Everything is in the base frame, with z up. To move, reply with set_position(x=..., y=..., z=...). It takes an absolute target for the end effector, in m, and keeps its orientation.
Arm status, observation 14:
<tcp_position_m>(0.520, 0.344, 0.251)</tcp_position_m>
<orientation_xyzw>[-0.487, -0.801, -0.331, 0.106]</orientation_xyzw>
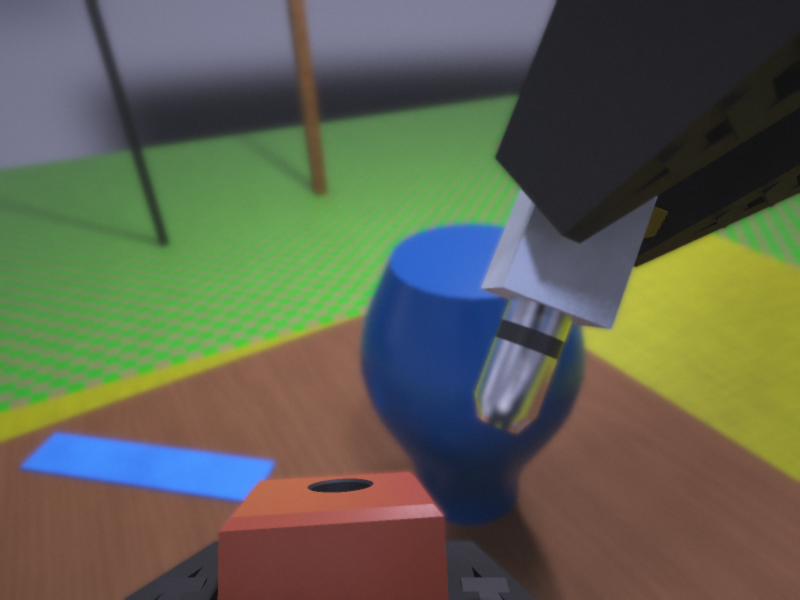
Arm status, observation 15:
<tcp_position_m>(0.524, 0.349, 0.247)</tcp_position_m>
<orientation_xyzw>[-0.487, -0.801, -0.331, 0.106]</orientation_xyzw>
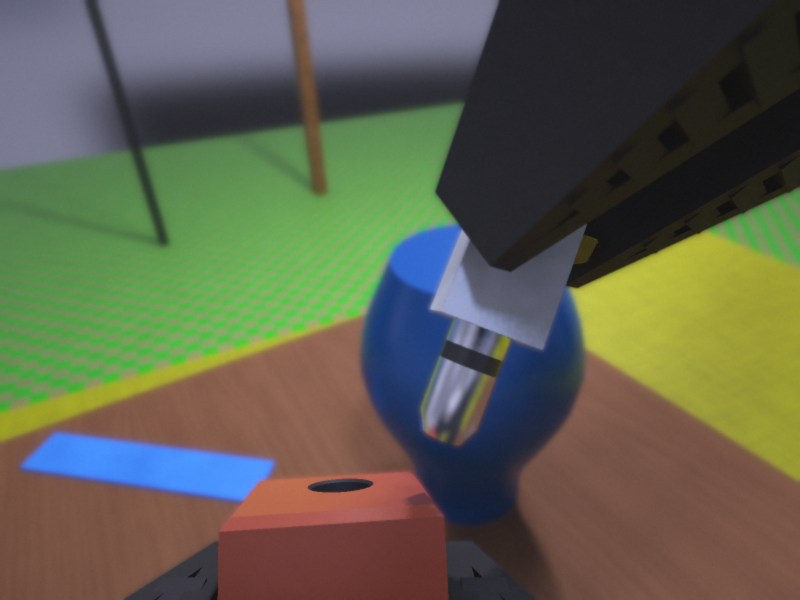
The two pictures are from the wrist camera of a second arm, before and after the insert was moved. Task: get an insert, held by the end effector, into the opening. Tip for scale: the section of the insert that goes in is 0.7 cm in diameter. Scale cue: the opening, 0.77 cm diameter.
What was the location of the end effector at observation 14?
(0.520, 0.344, 0.251)
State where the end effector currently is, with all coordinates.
(0.524, 0.349, 0.247)
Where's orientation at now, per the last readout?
[-0.487, -0.801, -0.331, 0.106]
